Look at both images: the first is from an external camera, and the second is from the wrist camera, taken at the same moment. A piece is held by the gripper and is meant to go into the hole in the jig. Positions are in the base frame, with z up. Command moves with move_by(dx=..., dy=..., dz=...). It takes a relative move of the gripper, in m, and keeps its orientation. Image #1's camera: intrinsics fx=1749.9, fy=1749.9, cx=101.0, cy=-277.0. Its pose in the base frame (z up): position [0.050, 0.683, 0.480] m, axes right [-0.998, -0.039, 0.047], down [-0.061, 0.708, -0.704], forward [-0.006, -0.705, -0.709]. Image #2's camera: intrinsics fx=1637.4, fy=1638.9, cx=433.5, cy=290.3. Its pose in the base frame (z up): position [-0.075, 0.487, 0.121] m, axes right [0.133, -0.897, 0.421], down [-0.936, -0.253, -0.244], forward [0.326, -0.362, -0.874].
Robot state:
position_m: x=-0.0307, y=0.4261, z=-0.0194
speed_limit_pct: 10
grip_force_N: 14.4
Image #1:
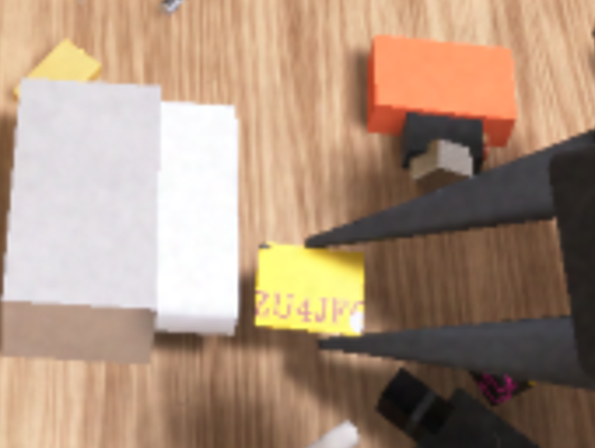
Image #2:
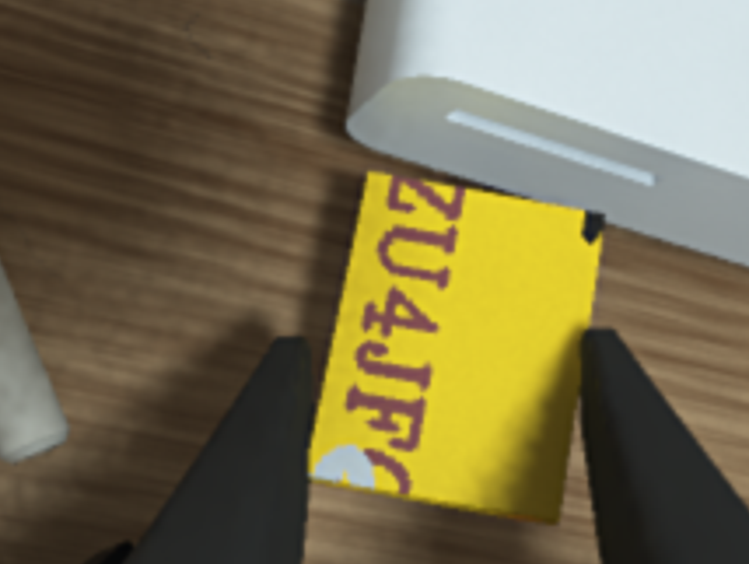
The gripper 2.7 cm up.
move_by(dx=0.0000, dy=0.0000, dz=0.0270)
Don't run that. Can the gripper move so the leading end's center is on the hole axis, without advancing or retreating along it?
move_by(dx=0.0000, dy=-0.0067, dz=0.0013)
